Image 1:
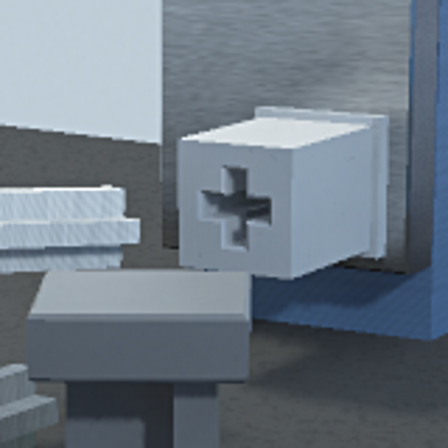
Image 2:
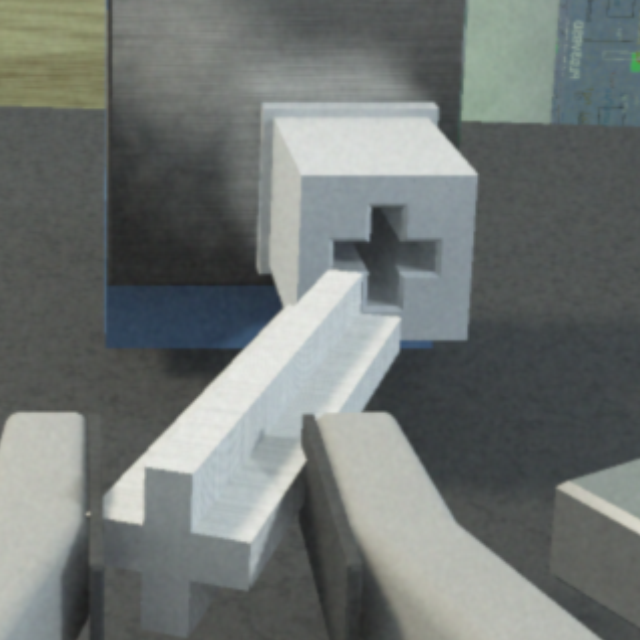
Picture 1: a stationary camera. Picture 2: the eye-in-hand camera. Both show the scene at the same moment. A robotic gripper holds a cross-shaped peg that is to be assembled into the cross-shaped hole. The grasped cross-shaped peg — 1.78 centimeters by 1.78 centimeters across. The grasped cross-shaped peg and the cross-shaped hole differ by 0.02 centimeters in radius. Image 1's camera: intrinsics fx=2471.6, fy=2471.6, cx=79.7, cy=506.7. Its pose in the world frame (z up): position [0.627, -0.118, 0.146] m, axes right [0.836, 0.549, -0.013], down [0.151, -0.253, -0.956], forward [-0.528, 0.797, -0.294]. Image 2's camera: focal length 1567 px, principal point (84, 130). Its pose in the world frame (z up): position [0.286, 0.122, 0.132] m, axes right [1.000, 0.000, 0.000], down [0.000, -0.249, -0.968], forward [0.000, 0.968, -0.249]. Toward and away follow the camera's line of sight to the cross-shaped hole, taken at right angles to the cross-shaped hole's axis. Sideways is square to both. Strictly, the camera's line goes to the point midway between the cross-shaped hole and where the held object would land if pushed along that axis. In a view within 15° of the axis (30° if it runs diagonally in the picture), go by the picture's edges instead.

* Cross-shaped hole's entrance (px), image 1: (234, 208)
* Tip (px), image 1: (116, 227)
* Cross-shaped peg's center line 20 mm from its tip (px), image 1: (44, 229)
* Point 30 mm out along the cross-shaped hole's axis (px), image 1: (168, 229)
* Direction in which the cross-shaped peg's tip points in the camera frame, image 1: [0.81, -0.09, 0.58]
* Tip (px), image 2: (342, 327)
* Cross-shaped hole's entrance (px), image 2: (385, 258)
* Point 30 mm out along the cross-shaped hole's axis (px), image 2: (420, 320)
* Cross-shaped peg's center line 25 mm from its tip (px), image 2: (307, 372)
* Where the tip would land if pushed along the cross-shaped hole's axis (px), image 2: (313, 259)
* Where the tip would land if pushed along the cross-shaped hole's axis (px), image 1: (188, 205)

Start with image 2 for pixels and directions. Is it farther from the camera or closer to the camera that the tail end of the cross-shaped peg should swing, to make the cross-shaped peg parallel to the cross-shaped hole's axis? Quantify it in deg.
15 deg farther

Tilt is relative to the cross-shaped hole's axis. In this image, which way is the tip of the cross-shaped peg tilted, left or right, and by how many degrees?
Right, 16 degrees
